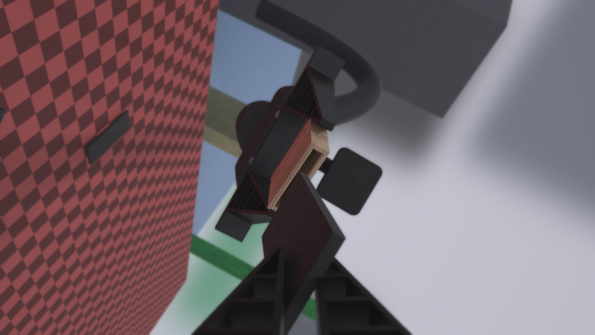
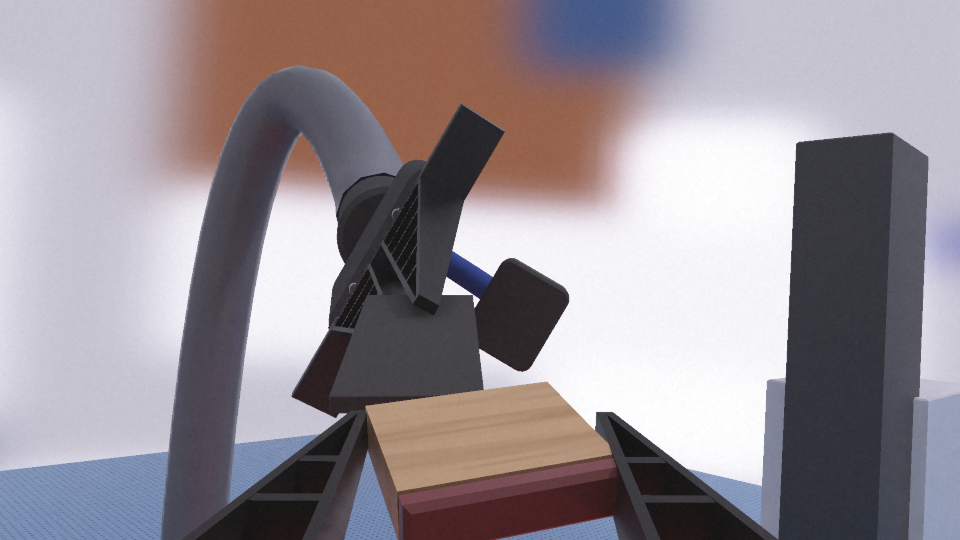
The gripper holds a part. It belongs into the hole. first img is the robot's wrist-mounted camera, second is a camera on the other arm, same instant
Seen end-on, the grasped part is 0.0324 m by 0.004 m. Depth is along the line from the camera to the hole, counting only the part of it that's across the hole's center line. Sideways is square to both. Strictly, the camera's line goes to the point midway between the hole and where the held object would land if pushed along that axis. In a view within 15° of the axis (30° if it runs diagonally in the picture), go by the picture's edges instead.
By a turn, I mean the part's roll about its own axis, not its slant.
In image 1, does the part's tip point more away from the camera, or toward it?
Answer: away
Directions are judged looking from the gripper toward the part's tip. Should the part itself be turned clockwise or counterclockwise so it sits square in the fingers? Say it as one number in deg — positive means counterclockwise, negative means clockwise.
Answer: 31
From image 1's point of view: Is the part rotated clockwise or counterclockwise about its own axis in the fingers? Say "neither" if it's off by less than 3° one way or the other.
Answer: clockwise
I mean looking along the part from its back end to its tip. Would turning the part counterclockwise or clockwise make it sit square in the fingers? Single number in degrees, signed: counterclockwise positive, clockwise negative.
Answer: 31
